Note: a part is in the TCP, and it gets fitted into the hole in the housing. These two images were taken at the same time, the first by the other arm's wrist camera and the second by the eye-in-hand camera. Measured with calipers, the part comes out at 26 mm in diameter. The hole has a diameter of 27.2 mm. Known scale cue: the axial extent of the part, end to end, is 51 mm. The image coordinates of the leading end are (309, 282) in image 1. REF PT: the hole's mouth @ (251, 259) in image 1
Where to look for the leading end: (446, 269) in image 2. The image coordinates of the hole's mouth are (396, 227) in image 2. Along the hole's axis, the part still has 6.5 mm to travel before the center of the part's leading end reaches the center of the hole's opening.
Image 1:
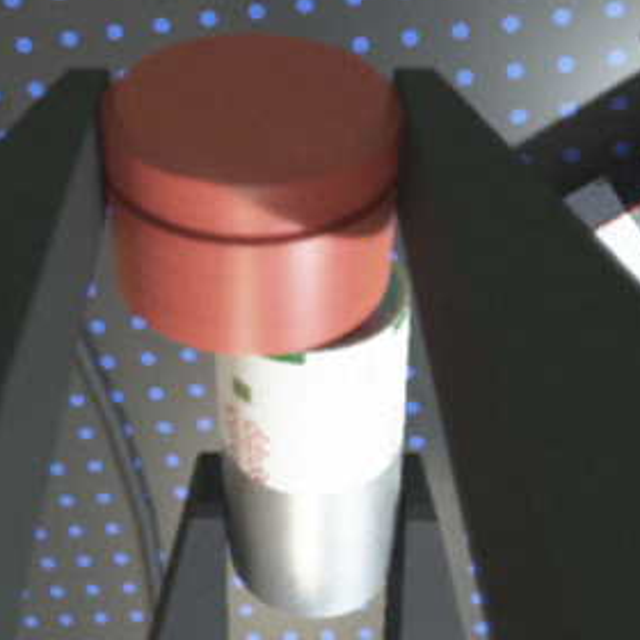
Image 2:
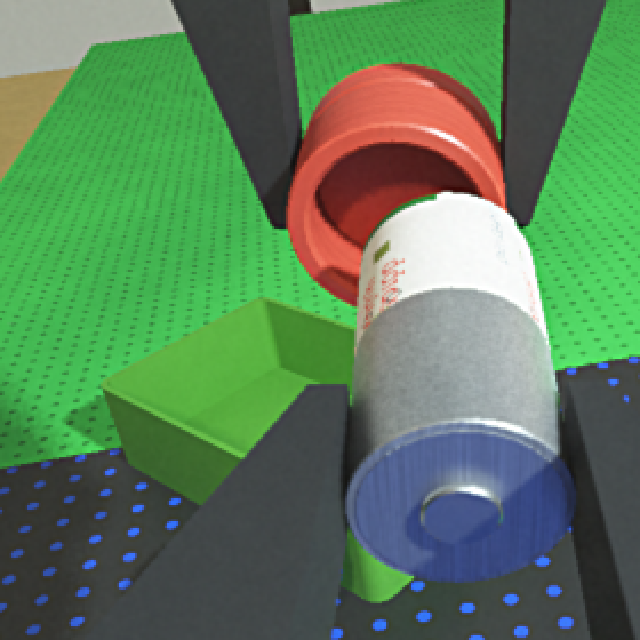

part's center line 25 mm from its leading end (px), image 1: (310, 422)
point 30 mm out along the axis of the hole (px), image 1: (251, 431)
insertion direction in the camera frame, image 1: [0.00, -0.88, -0.47]
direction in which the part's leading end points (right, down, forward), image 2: [-0.03, -0.64, 0.76]
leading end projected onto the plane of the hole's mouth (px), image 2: (446, 247)
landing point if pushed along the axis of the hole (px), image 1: (310, 242)
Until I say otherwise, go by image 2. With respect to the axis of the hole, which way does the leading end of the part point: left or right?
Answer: left
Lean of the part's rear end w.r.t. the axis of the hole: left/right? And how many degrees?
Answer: 2 degrees right
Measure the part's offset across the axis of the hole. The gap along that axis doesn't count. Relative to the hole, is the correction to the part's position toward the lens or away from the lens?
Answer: Toward the lens
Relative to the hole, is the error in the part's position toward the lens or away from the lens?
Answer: Away from the lens
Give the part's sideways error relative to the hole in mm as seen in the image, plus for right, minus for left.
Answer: +7.8 mm
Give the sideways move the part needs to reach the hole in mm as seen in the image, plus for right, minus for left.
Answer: -7.8 mm
